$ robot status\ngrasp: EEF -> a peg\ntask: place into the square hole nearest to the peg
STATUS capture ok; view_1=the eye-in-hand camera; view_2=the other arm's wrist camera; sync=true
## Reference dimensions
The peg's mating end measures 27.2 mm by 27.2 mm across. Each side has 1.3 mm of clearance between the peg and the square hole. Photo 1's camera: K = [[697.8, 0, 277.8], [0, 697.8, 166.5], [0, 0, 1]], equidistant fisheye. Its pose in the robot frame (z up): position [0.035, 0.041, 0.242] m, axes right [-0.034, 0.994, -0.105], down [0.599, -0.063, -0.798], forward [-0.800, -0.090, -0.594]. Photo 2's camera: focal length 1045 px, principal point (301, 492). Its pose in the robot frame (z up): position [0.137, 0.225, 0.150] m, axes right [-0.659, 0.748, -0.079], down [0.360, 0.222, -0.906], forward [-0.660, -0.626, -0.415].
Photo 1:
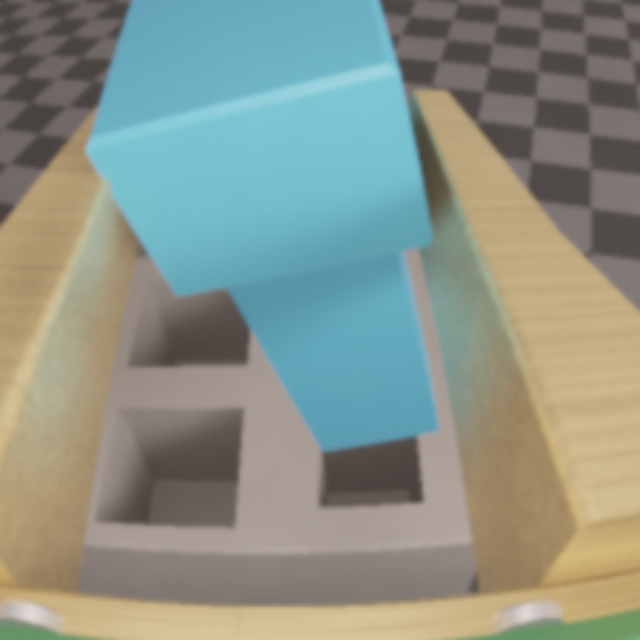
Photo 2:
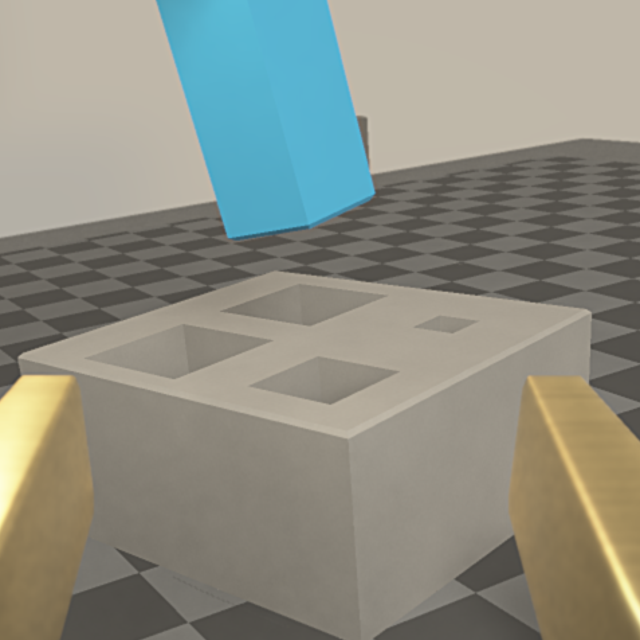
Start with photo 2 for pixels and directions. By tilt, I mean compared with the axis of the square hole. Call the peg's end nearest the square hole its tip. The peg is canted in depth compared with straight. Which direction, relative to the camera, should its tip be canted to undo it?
Away from the camera

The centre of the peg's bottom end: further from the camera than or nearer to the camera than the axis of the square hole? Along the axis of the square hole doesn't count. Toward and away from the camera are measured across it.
nearer

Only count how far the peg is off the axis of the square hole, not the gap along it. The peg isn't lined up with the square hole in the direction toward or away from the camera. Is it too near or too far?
Too near

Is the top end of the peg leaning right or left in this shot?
Left.

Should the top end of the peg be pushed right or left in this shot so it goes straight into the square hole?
Right.

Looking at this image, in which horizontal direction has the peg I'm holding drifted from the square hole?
To the left.

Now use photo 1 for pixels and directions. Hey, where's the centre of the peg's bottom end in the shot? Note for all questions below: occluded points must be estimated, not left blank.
(375, 393)

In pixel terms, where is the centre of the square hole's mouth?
(369, 461)

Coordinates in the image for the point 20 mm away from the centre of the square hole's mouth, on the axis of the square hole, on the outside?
(368, 426)

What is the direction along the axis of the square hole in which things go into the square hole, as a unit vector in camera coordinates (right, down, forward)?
[0.10, 0.80, 0.59]

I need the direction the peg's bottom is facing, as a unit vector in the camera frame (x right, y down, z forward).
[0.28, 0.71, 0.65]

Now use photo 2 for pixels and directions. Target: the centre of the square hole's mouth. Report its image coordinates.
(324, 378)

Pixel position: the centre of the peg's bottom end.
(302, 220)

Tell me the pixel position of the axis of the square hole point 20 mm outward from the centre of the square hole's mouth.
(318, 306)

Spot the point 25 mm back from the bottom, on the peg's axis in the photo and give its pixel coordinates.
(274, 118)

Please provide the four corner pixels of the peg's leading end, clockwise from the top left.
(235, 240), (296, 213), (369, 200), (309, 228)

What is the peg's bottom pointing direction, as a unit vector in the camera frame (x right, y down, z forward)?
[0.27, 0.89, 0.36]

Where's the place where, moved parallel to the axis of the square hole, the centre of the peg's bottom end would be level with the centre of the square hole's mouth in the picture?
(315, 385)

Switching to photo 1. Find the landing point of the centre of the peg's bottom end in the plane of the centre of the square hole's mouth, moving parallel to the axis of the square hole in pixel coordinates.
(375, 476)

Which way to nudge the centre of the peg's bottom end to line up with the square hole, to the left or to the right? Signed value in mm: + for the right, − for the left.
-1.8
